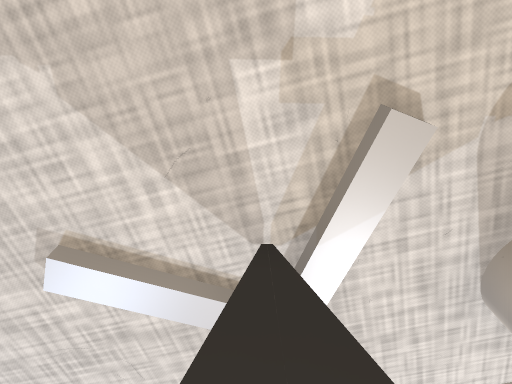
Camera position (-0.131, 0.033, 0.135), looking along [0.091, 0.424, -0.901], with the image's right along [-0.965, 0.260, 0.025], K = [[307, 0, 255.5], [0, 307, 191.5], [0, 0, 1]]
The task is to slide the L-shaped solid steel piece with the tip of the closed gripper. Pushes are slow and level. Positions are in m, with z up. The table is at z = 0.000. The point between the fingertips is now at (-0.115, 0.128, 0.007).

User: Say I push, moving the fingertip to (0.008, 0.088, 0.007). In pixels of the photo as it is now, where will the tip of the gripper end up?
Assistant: (6, 246)

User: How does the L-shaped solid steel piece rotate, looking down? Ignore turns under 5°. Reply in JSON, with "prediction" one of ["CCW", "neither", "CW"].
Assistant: {"prediction": "neither"}

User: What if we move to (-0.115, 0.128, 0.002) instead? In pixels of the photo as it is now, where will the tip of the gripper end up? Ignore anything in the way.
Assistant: (266, 248)
